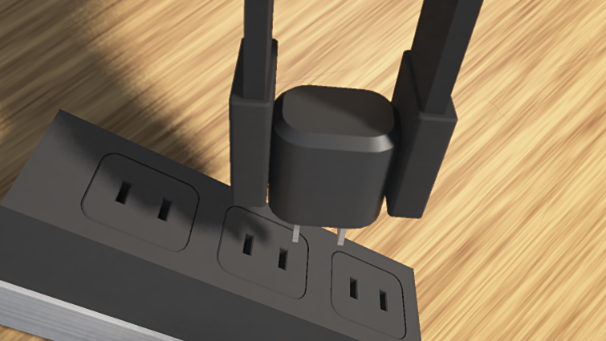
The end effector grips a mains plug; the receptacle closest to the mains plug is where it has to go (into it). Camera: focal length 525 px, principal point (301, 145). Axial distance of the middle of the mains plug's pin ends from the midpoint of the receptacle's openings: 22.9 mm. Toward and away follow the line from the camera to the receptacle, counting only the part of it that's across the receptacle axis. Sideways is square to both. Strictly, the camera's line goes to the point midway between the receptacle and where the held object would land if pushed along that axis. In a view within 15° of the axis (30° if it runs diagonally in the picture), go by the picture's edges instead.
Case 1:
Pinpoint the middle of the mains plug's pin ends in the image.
(317, 235)

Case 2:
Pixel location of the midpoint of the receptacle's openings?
(265, 251)

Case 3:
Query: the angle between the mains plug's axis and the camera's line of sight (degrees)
38

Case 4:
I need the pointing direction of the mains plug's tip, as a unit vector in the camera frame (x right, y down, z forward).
[-0.08, 0.73, 0.68]

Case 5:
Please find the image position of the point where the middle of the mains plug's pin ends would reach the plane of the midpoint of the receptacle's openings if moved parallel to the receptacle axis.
(276, 271)

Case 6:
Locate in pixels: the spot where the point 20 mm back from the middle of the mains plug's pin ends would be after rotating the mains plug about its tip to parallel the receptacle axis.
(360, 198)

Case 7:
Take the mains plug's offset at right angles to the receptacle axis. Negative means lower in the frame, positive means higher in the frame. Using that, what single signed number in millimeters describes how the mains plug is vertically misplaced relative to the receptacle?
-7 mm

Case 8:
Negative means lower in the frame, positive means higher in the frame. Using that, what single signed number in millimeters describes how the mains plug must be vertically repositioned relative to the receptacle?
+7 mm

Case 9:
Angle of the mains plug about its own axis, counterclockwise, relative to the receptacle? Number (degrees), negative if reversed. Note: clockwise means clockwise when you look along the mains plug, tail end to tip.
2

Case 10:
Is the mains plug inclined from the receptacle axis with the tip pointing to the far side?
yes

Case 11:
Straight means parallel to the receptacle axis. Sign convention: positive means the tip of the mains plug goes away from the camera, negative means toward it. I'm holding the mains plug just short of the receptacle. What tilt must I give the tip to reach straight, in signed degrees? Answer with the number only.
-16

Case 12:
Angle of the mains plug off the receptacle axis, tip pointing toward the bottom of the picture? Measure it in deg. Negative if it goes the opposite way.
23
